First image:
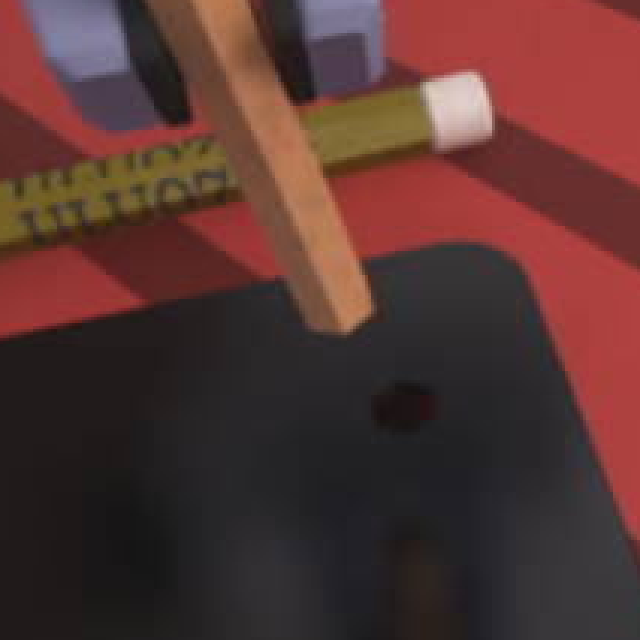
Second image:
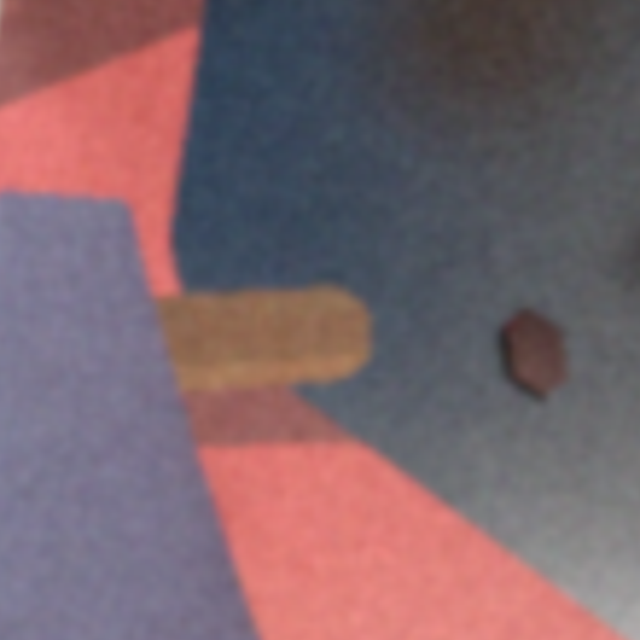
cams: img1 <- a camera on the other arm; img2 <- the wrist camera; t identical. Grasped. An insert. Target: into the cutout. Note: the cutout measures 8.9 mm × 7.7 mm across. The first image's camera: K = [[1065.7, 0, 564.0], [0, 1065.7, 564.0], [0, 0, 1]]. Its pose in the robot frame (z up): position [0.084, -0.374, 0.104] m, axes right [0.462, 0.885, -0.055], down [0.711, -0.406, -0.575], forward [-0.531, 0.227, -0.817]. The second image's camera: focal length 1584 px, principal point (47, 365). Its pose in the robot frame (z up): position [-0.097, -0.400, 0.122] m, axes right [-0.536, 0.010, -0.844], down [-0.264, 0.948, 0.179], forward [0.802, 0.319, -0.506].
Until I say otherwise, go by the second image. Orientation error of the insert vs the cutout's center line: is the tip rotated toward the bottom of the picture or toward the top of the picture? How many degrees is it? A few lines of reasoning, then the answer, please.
Tip at (344, 333)
10 mm back along its center line: (249, 338)
If it were straight, that would be at (252, 354)
The difference has a component of 15.4 px toward the top of the picture
At about 12.22 px/mm, that's 15.4 / 12.22 = 1.3 mm
Its back end leans asin(1.3 / 10) = 7° that way, so its tip points toward the bottom of the picture
Answer: Down, 7°
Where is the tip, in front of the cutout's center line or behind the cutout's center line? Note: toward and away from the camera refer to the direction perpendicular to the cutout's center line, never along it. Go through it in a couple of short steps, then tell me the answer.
The second image: tip at (344, 333), cutout at (531, 354)
The first image: tip at (339, 308), cutout at (403, 406)
Let g be the gap along the axis, d the offset away from the second image's camera, and s the offset downward in the second image
s ≈ -5.6 mm
In the second image it looks 14.3 mm out along the axis: 0.68 g + 0.73 d + 0.02 s = 14.3
In the first image it looks 11.0 mm out along the axis: 0.71 g - 0.57 d + 0.43 s = 11.0
Solving: g = 19.9 mm, d = 1.2 mm
Answer: Behind
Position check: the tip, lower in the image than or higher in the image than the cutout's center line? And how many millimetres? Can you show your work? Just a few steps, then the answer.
Tip at (344, 333), cutout at (531, 354)
Gap along the axis ≈ 19.9 mm
Pushed straight in, it lands at (507, 296)
Its miss has a component of 61.8 px toward the top of the picture
Scale that way ≈ 11.01 px/mm
Offset = 61.8 / 11.01 = 5.6 mm
Answer: Higher, 5.6 mm
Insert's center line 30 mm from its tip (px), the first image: (218, 40)
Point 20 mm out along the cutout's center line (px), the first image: (369, 273)
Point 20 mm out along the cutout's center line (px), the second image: (368, 396)
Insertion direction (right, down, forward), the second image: [0.84, -0.18, 0.51]
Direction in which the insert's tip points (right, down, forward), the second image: [0.87, -0.06, 0.50]
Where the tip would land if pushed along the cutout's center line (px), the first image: (378, 439)
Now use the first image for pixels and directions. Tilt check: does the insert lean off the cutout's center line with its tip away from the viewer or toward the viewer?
Away
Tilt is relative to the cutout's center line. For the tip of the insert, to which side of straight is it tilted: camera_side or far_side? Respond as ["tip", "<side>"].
["tip", "far_side"]
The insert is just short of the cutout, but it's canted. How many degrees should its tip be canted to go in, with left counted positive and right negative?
+6°
